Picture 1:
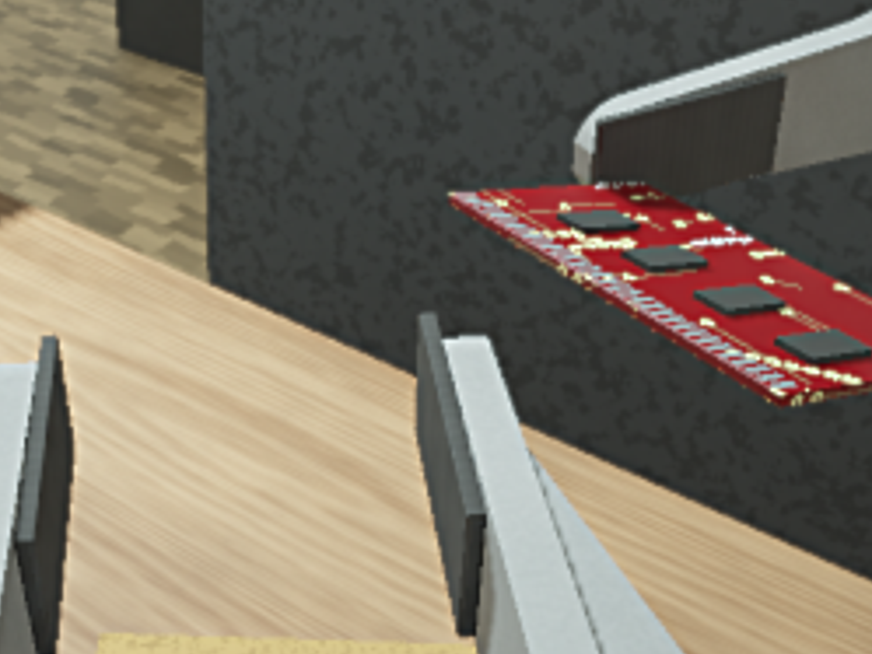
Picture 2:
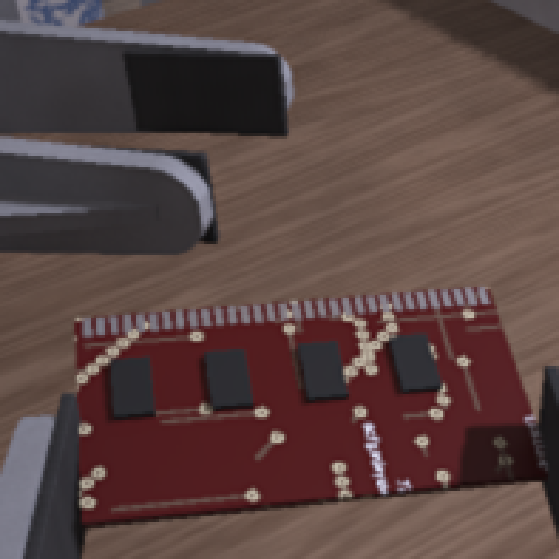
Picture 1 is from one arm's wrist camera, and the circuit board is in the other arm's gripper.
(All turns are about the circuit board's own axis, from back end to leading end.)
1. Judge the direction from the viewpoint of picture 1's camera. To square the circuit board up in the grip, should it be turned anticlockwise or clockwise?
clockwise

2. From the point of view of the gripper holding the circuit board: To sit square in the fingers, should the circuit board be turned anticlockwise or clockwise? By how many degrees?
anticlockwise, 4.9°
